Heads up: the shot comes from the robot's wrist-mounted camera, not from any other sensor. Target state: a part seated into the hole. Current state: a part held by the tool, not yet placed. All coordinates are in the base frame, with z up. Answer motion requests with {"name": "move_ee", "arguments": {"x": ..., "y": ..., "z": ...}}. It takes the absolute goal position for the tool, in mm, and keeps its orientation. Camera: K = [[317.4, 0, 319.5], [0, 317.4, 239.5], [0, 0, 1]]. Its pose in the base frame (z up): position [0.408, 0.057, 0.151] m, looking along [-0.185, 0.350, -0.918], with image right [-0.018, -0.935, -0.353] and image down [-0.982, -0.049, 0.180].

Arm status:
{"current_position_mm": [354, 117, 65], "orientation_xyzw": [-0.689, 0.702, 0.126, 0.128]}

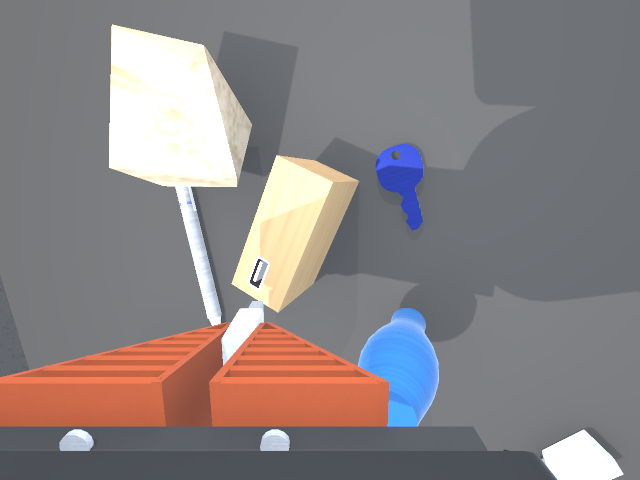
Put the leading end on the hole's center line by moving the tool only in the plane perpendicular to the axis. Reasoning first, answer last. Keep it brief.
Now at [354, 117, 65]
Move by [15, 4, 0]
x: 354 + 15 = 369
y: 117 + 4 = 121
z: 65 + 0 = 65
So: {"name": "move_ee", "arguments": {"x": 369, "y": 121, "z": 65}}
